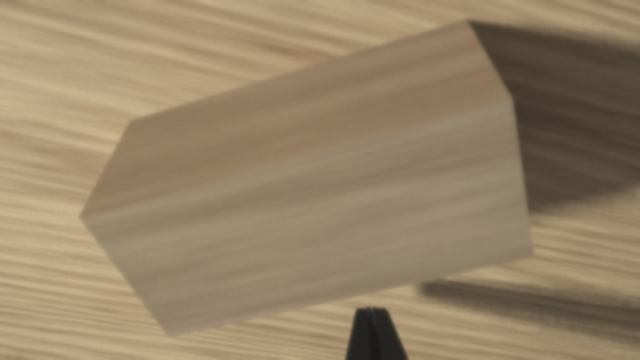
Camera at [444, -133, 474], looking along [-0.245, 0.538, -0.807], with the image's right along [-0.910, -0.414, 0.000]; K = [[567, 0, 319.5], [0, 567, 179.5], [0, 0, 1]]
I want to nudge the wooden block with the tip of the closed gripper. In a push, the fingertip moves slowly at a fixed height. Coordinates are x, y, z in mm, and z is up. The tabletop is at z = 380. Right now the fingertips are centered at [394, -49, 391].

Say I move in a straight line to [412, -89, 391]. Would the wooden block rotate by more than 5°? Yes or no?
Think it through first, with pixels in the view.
The push goes from [370, 315] to [383, 149].
In the view, it goes mostly up.
The center of mass is at [313, 182]. Projected to the push's height, it's at [313, 171].
The push's line passes right of the center of mass.
Pushing up, right of the center of mass, turns it counterclockwise.
Answer: Yes
